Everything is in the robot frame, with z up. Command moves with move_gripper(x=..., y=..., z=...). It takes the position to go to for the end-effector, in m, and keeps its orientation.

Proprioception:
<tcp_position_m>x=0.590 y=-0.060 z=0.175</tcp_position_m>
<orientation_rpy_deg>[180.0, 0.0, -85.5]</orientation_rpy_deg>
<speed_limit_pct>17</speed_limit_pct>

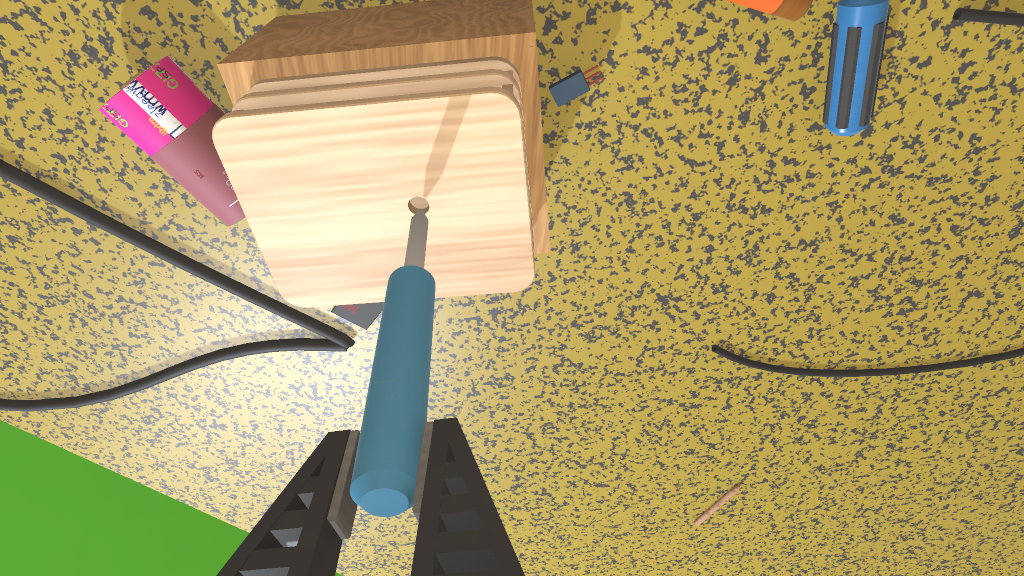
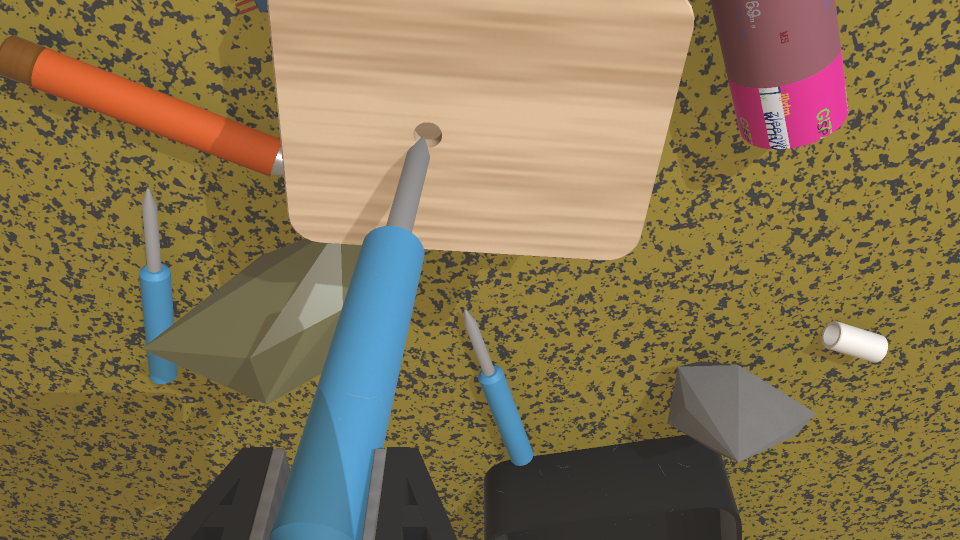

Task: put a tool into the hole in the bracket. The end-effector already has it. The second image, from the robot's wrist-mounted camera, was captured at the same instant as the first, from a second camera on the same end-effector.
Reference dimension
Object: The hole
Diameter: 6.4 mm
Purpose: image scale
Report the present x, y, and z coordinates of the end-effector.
x=0.590 y=-0.060 z=0.175
